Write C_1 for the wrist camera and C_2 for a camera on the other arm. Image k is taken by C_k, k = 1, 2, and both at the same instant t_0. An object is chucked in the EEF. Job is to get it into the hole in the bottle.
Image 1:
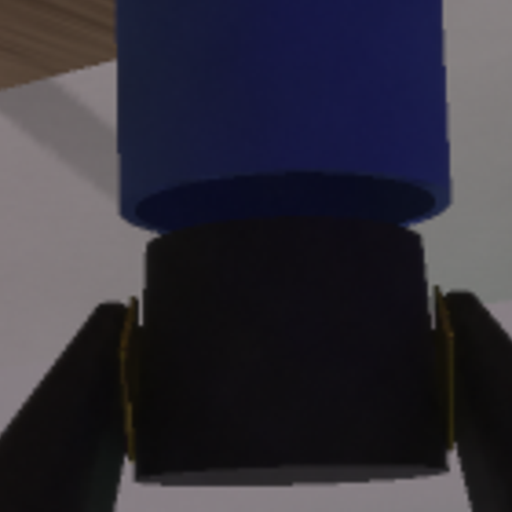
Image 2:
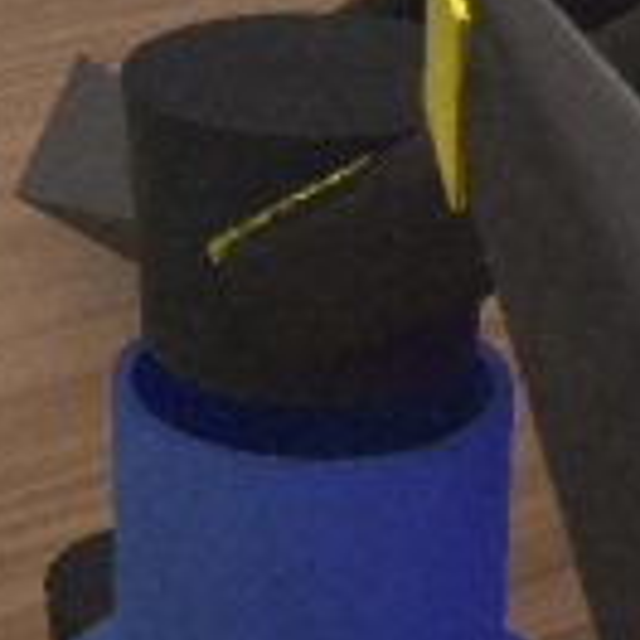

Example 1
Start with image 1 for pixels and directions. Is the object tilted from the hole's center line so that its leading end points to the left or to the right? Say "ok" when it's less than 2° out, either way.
ok
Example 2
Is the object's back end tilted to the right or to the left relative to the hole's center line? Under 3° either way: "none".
none
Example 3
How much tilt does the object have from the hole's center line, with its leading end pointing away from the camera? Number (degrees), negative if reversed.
0
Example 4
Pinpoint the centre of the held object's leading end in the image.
[283, 246]
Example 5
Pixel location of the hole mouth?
[285, 209]
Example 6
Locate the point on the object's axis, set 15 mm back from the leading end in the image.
[288, 393]
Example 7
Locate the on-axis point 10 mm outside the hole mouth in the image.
[288, 306]
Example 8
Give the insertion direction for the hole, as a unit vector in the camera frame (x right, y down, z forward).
[-0.03, -0.99, 0.16]
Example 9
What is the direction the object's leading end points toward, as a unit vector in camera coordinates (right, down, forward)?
[-0.03, -0.99, 0.16]
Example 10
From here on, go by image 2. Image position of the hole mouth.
[312, 376]
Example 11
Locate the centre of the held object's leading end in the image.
[309, 333]
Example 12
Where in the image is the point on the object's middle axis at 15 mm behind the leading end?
[311, 165]
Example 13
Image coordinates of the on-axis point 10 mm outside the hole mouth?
[313, 265]
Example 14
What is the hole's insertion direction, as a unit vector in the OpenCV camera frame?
[0.01, 0.96, 0.30]
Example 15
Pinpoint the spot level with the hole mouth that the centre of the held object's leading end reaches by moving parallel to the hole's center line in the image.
[308, 374]
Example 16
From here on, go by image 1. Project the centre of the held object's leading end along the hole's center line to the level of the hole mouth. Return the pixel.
[282, 209]
